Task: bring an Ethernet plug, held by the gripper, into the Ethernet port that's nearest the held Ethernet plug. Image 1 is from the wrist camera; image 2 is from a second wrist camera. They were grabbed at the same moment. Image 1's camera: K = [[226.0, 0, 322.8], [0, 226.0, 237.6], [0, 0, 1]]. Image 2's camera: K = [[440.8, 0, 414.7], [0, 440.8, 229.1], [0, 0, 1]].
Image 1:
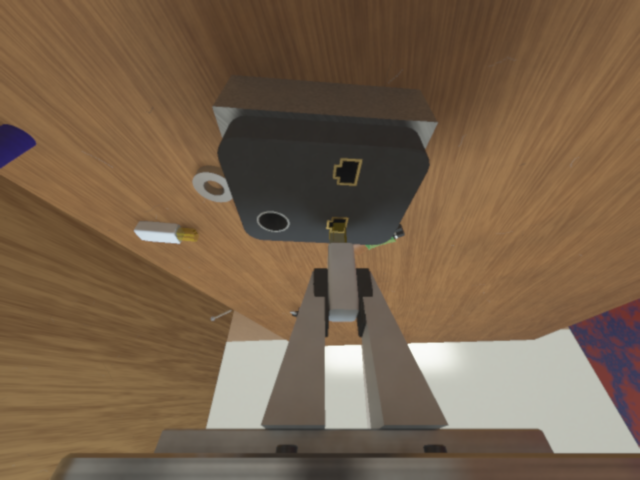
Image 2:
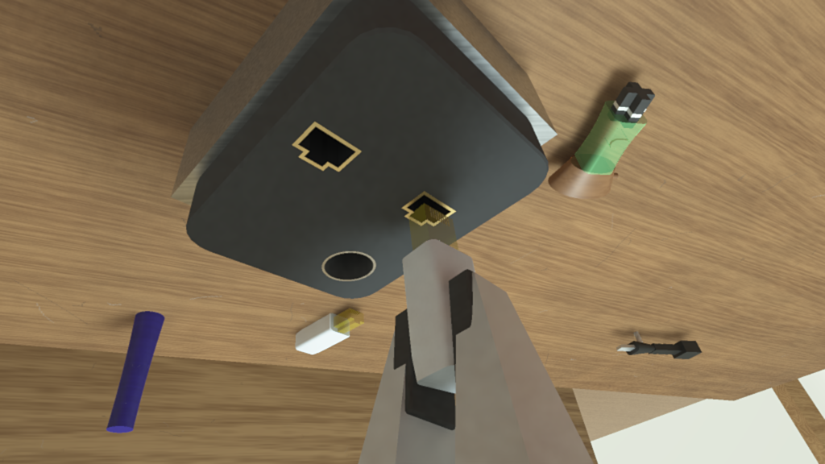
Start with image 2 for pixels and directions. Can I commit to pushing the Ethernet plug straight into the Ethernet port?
No. Twist the Ethernet plug 3° clockwise, as seen from its rear end. Then push it straight in.
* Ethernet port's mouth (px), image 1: (338, 225)
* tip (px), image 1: (339, 229)
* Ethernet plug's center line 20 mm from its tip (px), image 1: (340, 259)
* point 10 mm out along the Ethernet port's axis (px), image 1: (339, 239)
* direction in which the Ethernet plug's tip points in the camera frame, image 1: [0.01, -0.79, 0.61]
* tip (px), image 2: (430, 217)
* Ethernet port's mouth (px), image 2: (429, 209)
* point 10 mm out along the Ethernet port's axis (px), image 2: (434, 236)
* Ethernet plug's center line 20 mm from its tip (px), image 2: (439, 274)
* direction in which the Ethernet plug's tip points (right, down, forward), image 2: [-0.10, -0.77, 0.64]
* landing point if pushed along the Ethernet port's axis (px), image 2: (429, 209)
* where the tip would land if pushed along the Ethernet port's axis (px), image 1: (338, 225)

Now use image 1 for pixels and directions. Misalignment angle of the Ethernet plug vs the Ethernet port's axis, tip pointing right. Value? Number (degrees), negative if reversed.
0

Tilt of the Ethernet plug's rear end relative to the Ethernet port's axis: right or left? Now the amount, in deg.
0°

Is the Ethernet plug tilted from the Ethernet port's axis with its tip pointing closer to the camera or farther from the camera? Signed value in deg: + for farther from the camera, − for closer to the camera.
2

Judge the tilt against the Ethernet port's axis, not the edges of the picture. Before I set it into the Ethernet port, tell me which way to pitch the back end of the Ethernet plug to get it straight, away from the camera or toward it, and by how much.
Away from the camera by 2°
